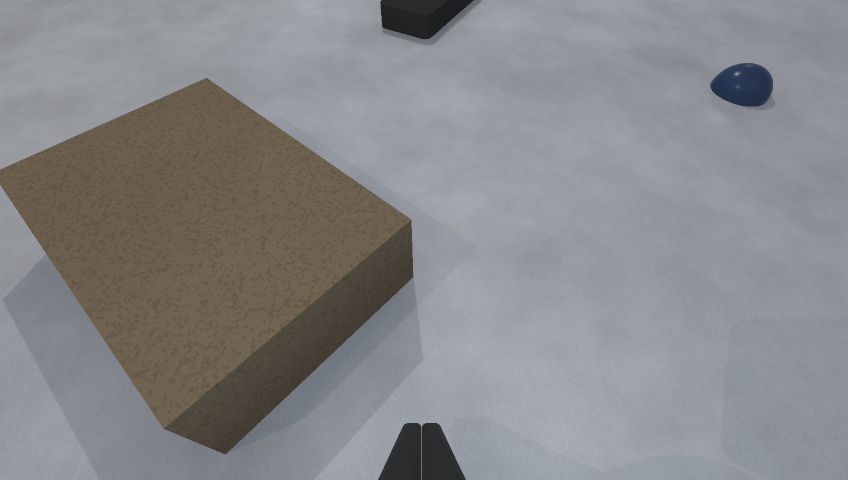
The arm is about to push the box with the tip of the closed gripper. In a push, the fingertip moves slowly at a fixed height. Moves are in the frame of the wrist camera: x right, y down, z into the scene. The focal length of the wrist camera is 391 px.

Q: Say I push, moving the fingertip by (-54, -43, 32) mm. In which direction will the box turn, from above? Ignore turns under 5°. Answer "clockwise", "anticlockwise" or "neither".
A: neither

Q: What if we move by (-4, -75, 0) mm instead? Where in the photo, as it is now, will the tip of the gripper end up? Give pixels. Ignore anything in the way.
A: (406, 170)

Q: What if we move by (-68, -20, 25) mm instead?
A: (230, 338)
